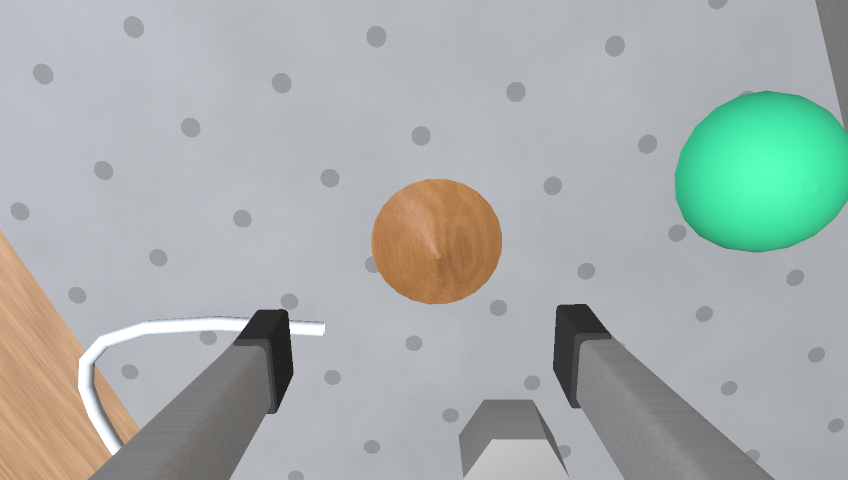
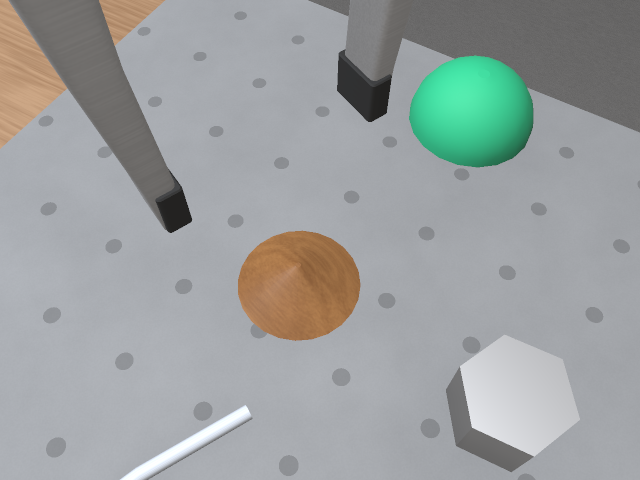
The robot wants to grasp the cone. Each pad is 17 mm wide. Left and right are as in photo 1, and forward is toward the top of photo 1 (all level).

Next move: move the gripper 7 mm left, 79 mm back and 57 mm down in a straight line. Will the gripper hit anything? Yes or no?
No
